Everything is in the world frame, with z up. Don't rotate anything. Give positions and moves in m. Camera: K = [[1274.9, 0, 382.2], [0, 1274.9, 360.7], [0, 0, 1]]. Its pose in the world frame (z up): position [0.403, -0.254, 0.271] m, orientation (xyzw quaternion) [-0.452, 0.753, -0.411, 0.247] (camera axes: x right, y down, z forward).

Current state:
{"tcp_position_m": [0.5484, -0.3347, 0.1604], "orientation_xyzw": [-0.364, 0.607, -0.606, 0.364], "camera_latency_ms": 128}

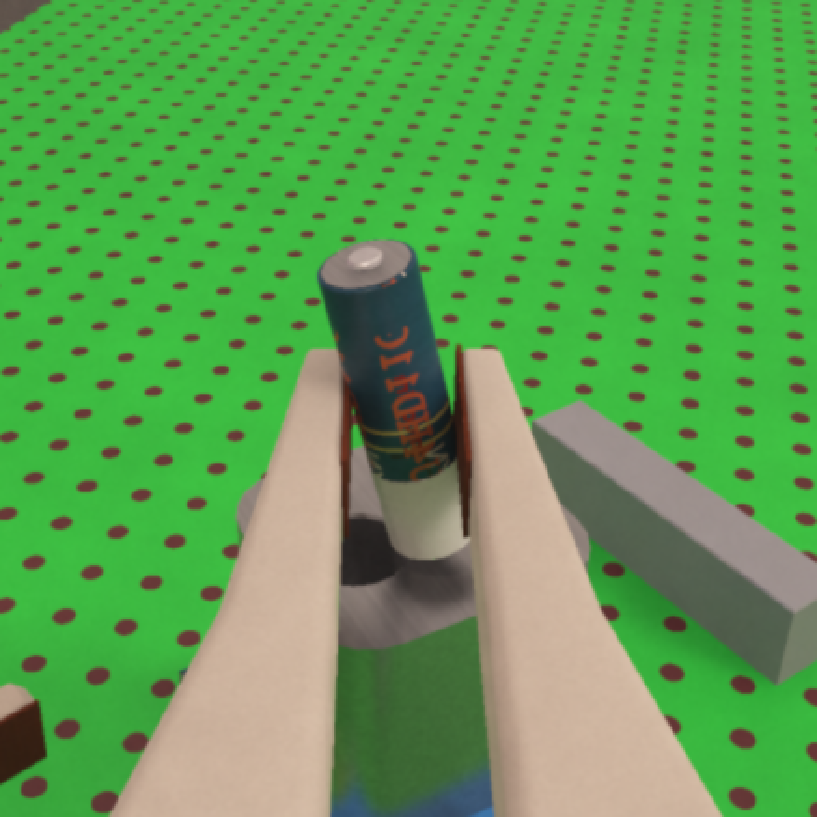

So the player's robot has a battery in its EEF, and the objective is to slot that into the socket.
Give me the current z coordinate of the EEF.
0.1604
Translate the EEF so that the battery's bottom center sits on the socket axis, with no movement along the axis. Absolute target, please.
[0.5557, -0.3242, 0.1604]
